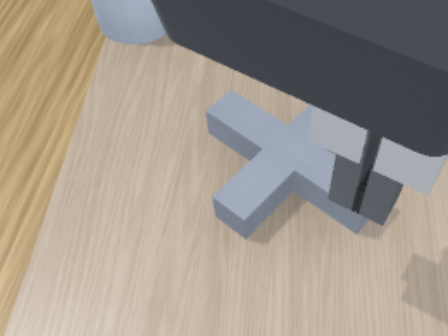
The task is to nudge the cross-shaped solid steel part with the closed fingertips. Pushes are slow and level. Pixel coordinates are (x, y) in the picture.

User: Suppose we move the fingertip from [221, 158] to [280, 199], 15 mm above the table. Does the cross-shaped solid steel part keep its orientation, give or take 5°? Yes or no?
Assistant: No
